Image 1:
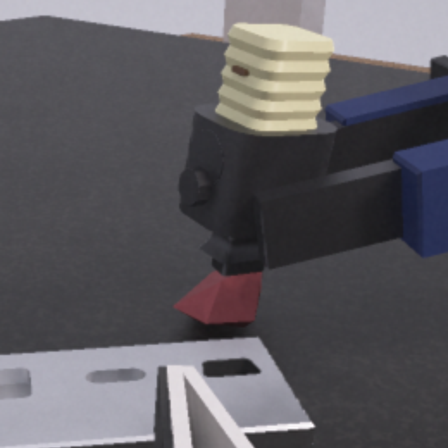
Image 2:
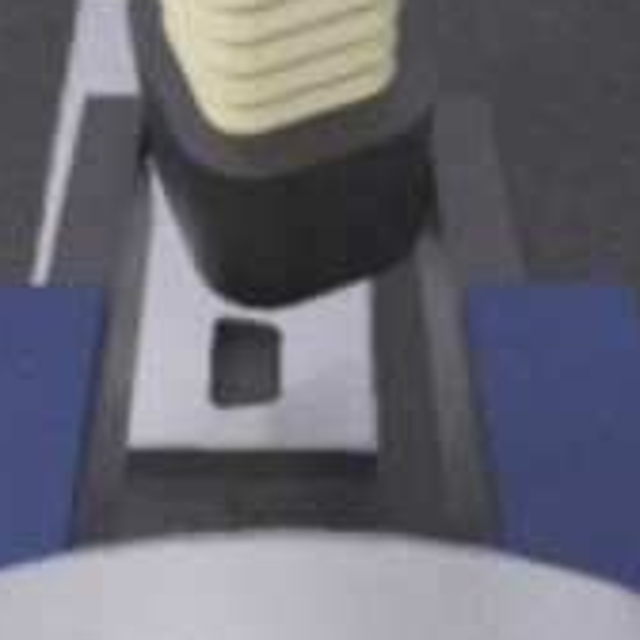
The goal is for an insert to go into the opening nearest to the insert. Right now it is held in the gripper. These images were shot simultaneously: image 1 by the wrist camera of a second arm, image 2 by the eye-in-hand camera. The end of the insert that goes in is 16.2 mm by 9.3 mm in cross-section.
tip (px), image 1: (235, 268)
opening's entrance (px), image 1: (229, 367)
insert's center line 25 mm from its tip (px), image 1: (251, 190)
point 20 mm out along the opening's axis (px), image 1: (233, 310)
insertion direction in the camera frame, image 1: [0.02, 0.85, 0.52]
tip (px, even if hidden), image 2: (287, 250)
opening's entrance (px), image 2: (246, 361)
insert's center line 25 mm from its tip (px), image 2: (282, 146)
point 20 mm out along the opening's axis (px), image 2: (245, 287)
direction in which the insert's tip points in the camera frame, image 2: [0.03, 0.57, 0.82]
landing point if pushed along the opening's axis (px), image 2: (284, 371)
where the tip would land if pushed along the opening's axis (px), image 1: (230, 358)

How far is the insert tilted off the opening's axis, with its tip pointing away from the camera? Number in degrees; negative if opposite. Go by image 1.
+1

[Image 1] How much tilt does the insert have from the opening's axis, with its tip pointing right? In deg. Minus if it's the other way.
-7

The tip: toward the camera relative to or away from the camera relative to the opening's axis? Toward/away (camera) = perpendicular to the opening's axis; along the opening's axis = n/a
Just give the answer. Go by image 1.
away

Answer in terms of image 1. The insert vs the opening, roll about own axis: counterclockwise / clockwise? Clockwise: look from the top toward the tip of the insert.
counterclockwise

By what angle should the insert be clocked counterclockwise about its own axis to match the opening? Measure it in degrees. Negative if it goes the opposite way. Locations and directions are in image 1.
-22

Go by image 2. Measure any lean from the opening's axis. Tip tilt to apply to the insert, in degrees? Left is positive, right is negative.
+3°
